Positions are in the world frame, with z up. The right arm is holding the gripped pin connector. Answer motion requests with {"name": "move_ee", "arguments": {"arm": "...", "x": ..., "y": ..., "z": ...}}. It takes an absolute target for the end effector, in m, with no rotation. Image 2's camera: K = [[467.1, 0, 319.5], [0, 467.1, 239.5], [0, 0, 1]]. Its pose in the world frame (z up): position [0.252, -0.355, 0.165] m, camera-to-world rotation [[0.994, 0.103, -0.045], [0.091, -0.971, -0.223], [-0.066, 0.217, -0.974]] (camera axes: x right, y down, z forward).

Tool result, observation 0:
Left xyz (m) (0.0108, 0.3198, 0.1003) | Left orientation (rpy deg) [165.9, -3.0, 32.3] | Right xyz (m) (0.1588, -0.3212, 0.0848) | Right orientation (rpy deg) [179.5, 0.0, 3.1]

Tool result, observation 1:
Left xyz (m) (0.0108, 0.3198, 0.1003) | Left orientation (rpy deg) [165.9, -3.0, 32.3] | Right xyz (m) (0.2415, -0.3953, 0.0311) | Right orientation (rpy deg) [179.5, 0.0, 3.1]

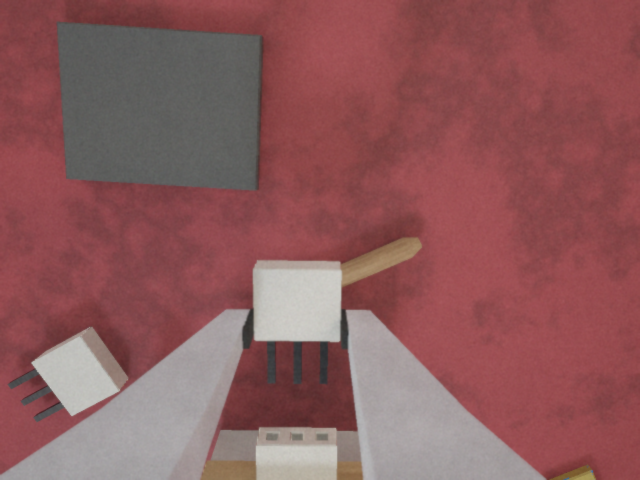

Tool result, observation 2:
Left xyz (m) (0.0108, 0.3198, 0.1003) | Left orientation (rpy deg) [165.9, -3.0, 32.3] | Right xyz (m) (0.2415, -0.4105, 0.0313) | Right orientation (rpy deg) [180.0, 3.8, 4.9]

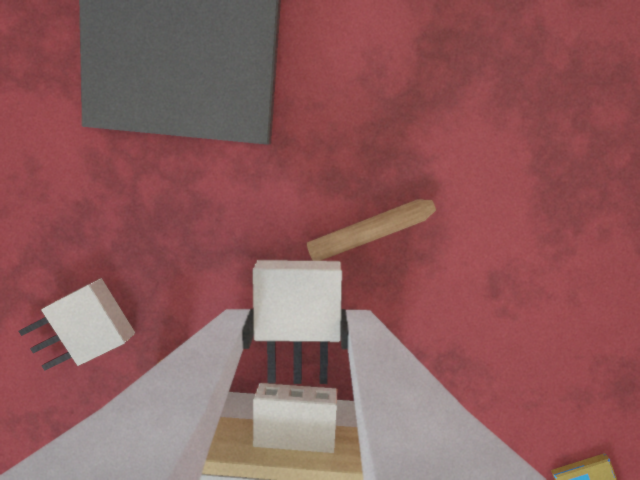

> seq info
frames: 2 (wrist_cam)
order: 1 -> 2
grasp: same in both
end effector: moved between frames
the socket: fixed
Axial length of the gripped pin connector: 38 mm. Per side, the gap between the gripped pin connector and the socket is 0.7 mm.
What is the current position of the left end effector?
(0.0108, 0.3198, 0.1003)
